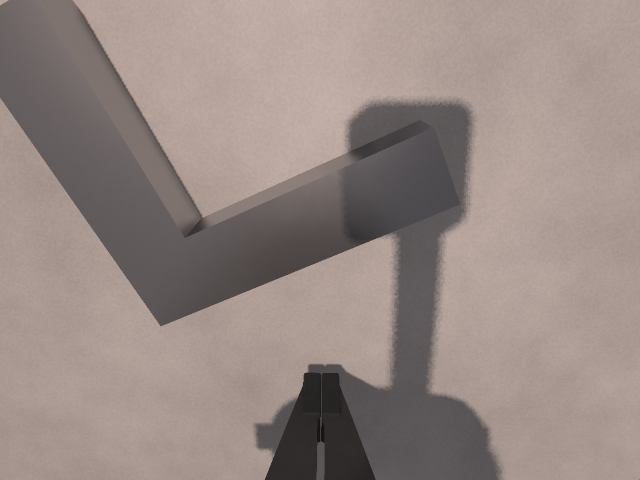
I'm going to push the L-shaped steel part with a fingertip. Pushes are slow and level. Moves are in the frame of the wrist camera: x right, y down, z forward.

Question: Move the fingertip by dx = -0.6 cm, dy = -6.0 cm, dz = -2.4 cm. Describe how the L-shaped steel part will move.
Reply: It slides, and turns counterclockwise by about 15° (seen from above).
